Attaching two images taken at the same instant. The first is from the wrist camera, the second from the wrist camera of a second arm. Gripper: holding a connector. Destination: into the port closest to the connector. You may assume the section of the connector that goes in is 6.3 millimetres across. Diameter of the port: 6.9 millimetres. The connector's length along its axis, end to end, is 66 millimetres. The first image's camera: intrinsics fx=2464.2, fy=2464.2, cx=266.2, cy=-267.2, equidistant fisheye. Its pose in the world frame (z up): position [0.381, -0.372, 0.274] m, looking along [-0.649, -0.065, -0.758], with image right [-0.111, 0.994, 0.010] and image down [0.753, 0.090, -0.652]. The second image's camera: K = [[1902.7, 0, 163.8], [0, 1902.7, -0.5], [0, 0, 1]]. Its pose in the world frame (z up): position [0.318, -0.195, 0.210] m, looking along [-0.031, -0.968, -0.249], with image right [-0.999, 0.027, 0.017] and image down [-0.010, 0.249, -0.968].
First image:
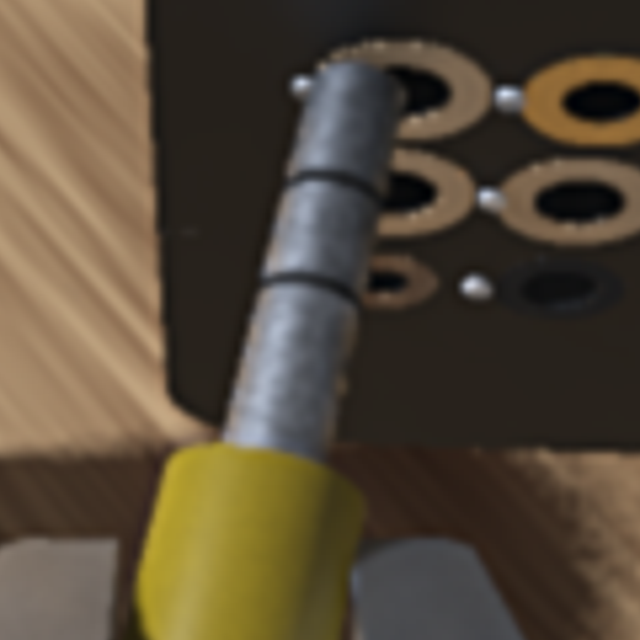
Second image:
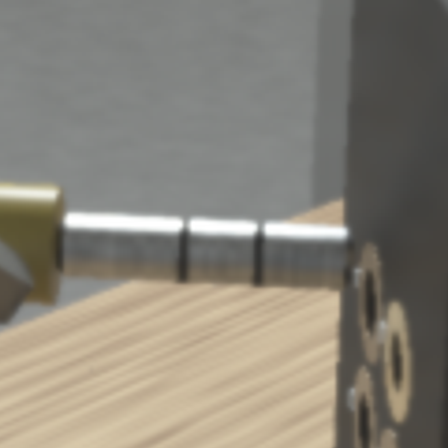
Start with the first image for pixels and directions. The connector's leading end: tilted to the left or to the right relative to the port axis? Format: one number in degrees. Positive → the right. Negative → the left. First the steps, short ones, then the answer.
Leading end at (361, 79)
30 mm back along its center line: (266, 489)
If it were straight, that would be at (339, 499)
The difference has a component of 73.8 px to the left
At about 16.82 px/mm, that's 73.8 / 16.82 = 4.4 mm
Its tail end leans asin(4.4 / 30) = 8° that way, so its leading end points to the right
Answer: 8
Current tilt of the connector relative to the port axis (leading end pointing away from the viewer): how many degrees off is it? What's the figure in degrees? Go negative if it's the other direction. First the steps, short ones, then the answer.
If it were straight, the connector would be seen about 57° from end-on
It's seen about 57° from end-on
Its tail end leans 57 - 57 = 0°
Answer: 0
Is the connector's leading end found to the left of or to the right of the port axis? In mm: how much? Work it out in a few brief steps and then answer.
Leading end at (361, 79), port at (401, 91)
Gap along the axis ≈ 1.5 mm
Pushed straight in, it lands at (361, 61)
Its miss has a component of 41.3 px to the left
Scale that way ≈ 14.97 px/mm
Offset = 41.3 / 14.97 = 2.8 mm
Answer: Left, 2.8 mm
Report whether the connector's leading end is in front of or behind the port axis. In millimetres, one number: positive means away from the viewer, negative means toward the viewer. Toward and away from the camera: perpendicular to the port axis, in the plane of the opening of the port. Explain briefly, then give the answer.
The first image: leading end at (361, 79), port at (401, 91)
The second image: leading end at (353, 259), port at (370, 302)
Let g be the gap along the axis, d the offset away from the first image's camera, and s the offset to the right in the first image
s ≈ -2.8 mm
In the first image it looks -0.7 mm out along the axis: 0.84 g + 0.54 d + 0.01 s = -0.7
In the second image it looks -4.3 mm across the axis (down is positive): 0.93 d + 0.38 s = -4.3
Solving: g = 1.4 mm, d = -3.5 mm
Answer: -3.5
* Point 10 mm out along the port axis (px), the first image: (397, 220)
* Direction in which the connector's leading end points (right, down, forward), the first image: [0.21, -0.74, 0.64]
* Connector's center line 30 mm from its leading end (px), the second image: (57, 245)
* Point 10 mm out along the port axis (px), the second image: (271, 304)
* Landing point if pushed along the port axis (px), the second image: (367, 259)
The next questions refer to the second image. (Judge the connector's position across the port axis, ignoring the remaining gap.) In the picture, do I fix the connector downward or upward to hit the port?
Fix it downward in the picture.
